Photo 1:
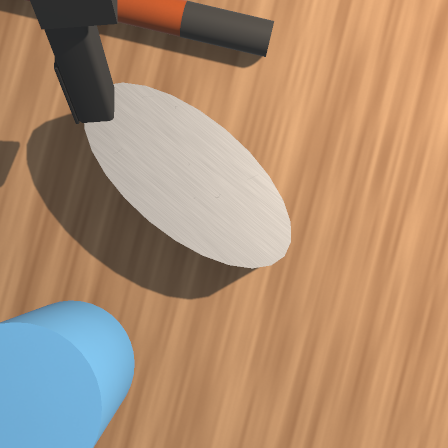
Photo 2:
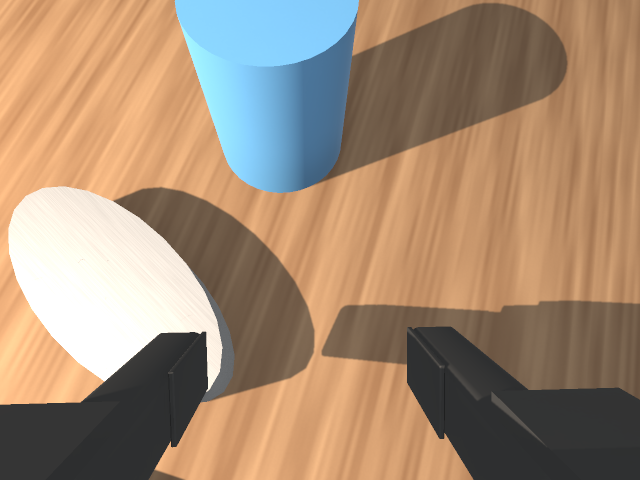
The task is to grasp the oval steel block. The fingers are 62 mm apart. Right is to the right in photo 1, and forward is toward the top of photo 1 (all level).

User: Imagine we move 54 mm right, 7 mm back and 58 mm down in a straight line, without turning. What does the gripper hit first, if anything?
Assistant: The oval steel block
